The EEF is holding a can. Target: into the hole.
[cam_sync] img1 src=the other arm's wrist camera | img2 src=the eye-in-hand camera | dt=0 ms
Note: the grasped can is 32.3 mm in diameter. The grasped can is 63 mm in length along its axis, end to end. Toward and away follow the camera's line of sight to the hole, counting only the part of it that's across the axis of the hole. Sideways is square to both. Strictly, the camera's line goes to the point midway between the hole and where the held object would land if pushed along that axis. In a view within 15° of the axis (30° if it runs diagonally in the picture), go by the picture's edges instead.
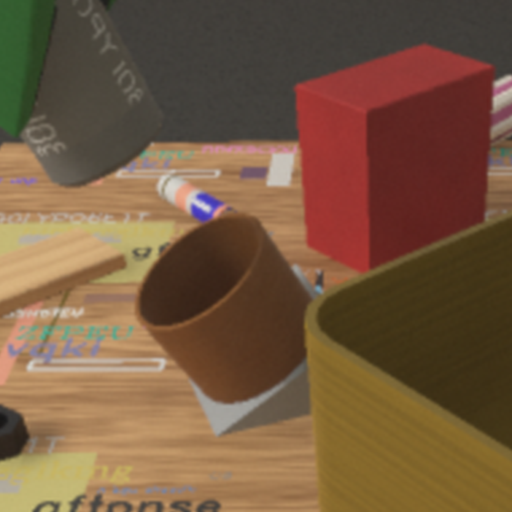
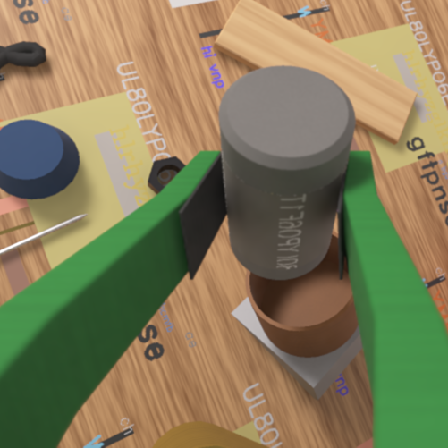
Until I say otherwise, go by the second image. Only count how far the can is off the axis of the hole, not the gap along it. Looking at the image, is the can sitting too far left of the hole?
Yes

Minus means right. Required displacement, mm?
-4 mm

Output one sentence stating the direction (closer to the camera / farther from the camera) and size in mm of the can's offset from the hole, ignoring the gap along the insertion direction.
The can is 4 mm closer to the camera.

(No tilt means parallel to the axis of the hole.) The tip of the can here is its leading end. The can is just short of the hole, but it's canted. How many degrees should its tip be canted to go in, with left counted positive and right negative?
-9°

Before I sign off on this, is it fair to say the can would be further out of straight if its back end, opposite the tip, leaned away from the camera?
No

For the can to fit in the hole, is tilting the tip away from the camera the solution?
No
